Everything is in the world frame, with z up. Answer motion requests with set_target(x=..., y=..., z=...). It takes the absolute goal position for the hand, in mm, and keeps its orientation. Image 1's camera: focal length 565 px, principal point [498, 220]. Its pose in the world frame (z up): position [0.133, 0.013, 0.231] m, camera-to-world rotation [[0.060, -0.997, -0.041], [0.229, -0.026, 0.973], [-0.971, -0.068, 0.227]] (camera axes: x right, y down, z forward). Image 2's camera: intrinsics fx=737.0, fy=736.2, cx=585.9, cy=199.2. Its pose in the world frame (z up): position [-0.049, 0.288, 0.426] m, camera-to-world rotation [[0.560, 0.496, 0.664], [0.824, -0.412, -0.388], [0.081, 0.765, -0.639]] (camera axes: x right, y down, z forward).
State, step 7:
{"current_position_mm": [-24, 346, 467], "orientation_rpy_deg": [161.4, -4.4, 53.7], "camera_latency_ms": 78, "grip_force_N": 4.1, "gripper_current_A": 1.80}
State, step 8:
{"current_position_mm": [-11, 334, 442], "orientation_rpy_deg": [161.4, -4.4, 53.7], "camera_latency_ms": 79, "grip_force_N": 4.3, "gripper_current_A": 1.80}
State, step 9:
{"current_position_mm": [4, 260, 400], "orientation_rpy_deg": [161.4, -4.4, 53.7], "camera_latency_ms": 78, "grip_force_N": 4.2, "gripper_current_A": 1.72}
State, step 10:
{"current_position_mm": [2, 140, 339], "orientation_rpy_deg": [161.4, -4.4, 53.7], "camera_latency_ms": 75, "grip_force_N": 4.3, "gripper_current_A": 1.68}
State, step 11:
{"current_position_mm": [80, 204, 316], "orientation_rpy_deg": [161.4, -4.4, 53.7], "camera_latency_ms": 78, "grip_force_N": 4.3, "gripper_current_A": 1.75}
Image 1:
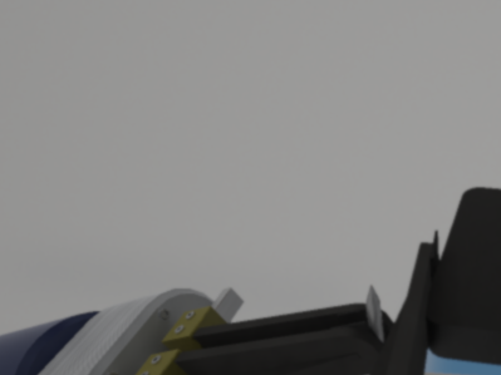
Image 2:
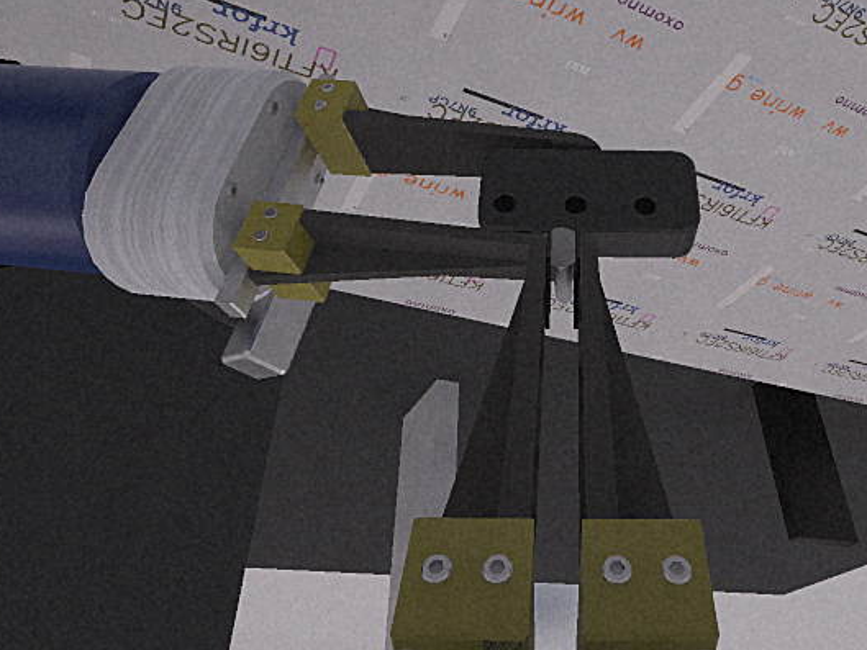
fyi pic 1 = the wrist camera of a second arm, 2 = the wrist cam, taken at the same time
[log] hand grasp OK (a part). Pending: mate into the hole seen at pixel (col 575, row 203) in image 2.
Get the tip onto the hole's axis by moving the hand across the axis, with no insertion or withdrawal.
set_target(x=80, y=210, z=282)
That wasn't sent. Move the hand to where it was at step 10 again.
set_target(x=2, y=140, z=339)
